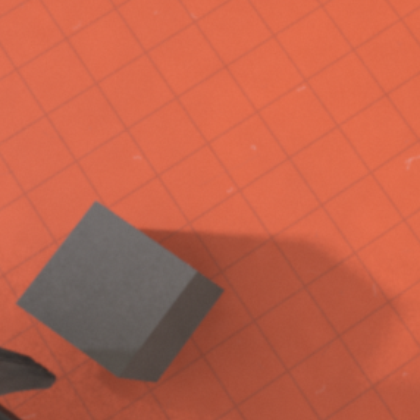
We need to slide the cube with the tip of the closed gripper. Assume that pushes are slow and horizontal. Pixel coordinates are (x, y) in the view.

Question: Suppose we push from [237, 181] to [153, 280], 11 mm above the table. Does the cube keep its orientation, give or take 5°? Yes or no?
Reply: Yes
